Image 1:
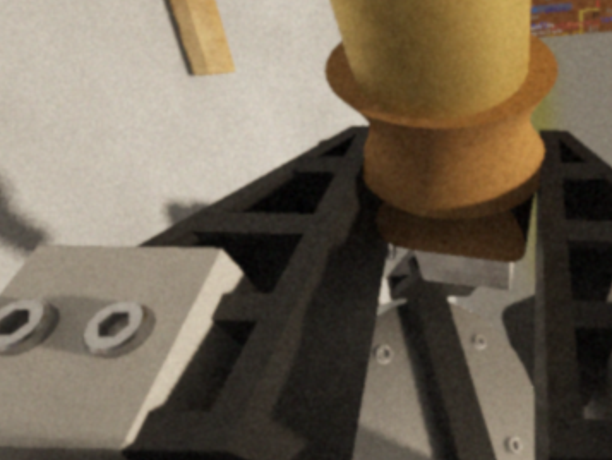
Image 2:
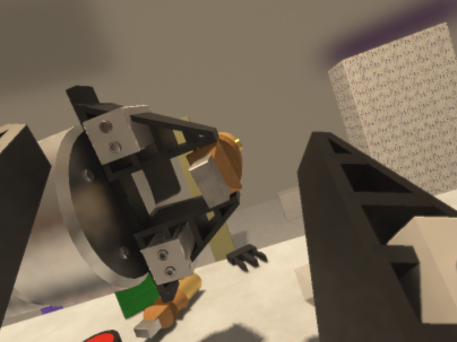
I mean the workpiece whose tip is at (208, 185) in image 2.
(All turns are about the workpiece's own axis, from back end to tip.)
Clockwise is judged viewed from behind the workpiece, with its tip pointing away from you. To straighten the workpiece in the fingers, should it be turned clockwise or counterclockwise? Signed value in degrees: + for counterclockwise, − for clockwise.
7
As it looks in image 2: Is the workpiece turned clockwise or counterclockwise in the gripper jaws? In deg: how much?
7° counterclockwise
